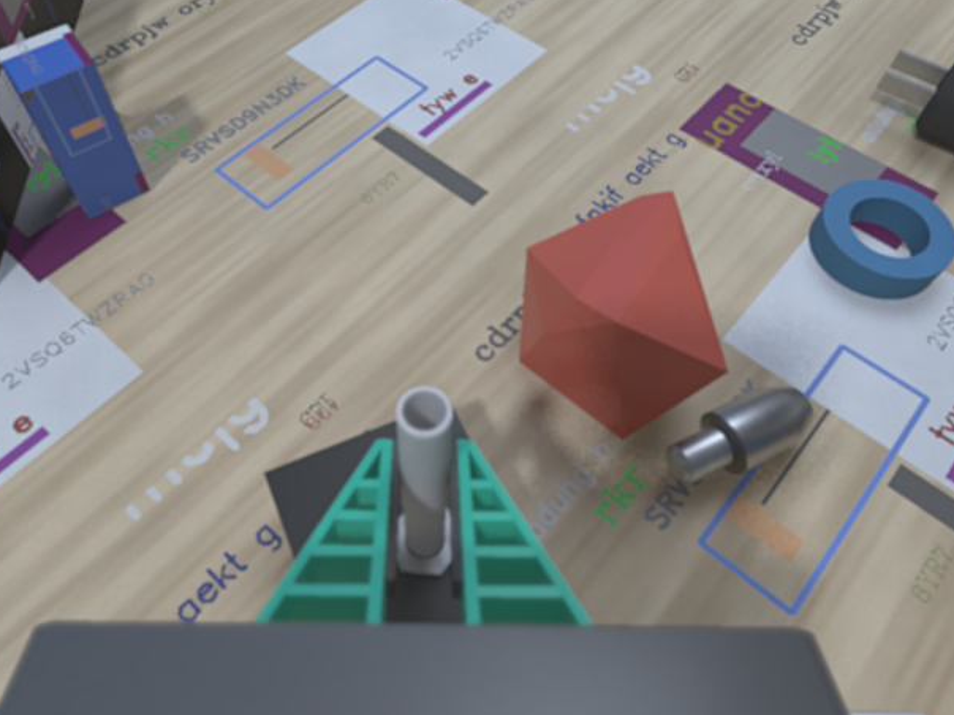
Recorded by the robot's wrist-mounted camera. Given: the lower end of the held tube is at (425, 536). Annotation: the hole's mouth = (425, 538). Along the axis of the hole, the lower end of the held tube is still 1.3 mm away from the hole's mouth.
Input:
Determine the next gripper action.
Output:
It's lined up and straight, so guide it straight in.
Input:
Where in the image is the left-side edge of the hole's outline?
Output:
(404, 538)
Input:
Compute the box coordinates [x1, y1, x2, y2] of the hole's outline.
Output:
[404, 518, 445, 558]
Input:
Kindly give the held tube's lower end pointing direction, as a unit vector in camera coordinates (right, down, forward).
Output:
[0.00, 0.53, 0.85]
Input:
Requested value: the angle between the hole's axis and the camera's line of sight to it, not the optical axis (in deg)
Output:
17 degrees
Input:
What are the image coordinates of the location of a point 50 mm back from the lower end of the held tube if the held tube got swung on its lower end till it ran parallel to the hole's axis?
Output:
(426, 430)
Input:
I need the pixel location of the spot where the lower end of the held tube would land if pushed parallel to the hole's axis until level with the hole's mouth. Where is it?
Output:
(425, 538)
